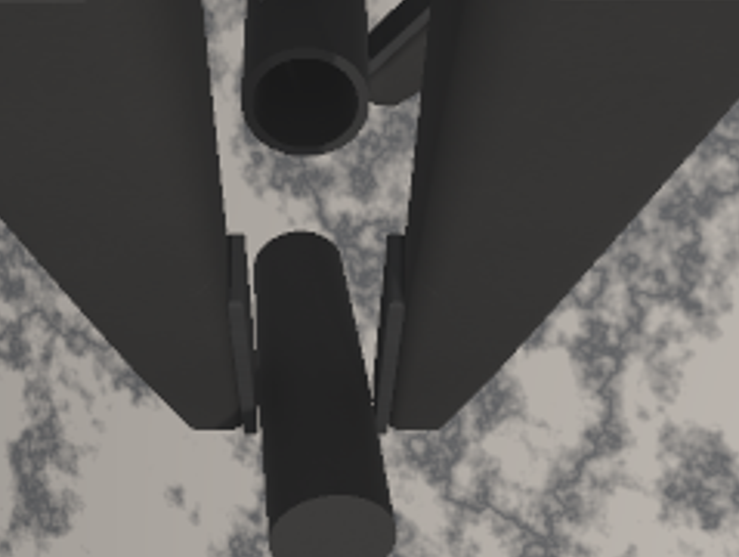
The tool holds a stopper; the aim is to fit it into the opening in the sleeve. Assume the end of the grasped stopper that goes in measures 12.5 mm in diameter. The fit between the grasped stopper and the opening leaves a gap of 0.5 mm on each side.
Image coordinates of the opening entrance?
(305,103)

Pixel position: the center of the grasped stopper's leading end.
(297,266)

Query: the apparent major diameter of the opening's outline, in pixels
106 px

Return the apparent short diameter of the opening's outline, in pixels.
89 px

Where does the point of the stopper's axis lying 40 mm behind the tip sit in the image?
(328,507)

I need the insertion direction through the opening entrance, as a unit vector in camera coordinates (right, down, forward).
[0.02, -0.75, 0.66]

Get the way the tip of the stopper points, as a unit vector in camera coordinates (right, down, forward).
[-0.07, -0.73, 0.68]

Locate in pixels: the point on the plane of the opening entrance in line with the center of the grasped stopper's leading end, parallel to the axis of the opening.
(299,152)

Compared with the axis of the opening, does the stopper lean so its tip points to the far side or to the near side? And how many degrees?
Far side, 2°

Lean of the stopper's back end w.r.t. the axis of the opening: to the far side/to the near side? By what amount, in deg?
Near side, 2°

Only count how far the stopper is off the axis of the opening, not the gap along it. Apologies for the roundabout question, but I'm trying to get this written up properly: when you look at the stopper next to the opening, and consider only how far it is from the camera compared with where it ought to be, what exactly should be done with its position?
Move it closer to the camera

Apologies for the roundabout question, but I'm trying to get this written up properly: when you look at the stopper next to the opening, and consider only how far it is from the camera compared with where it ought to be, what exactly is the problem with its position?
It's too far from the camera

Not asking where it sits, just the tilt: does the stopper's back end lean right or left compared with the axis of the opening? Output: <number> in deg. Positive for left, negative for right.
-5

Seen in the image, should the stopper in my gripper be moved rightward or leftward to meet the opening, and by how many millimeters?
Rightward, 0.7 mm
